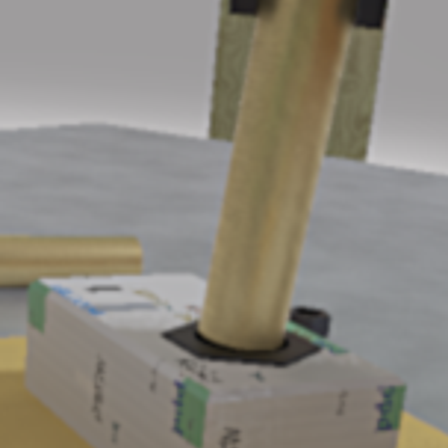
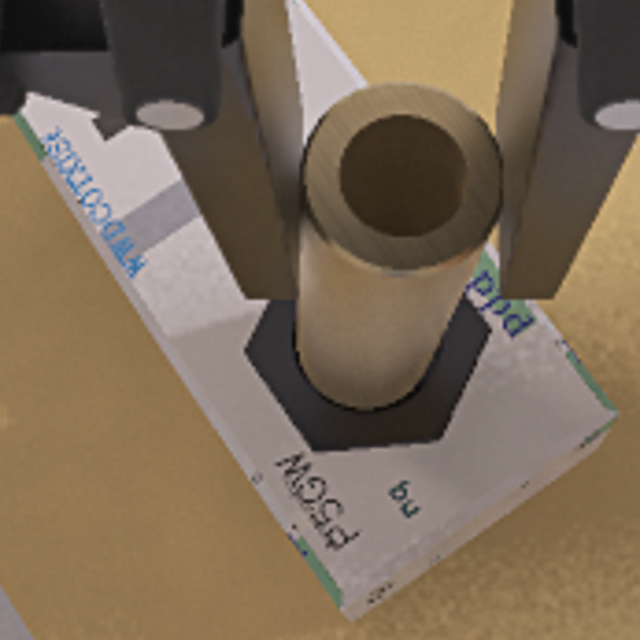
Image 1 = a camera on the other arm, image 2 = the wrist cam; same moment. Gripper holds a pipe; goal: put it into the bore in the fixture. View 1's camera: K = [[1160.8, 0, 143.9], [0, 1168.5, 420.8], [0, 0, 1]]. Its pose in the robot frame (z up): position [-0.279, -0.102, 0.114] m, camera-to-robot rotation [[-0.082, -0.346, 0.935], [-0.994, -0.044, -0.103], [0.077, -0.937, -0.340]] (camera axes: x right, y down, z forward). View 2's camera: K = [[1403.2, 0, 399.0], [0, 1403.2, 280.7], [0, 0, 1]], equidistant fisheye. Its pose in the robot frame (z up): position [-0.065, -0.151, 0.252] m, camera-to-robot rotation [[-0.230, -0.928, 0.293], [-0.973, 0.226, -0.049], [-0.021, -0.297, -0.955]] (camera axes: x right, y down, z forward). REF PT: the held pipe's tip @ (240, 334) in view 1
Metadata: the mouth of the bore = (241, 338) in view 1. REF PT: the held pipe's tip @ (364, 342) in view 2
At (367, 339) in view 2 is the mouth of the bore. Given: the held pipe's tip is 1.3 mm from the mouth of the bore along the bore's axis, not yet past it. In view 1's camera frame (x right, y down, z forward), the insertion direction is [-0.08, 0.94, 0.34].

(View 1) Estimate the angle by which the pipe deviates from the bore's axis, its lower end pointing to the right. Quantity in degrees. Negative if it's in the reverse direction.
-5
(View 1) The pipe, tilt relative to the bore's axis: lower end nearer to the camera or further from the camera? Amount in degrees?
3° further
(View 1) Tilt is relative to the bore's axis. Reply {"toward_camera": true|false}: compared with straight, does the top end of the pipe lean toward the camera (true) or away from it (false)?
{"toward_camera": true}
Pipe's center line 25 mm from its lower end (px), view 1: (260, 234)
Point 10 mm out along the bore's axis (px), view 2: (364, 322)
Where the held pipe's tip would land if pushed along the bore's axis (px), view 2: (364, 344)
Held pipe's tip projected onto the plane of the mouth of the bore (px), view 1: (239, 339)
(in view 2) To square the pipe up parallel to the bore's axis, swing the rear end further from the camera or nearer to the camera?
Further
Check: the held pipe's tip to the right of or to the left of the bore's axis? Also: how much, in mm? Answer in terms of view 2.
0.5 mm left
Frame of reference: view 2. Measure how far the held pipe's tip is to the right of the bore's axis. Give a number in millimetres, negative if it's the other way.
-0.5
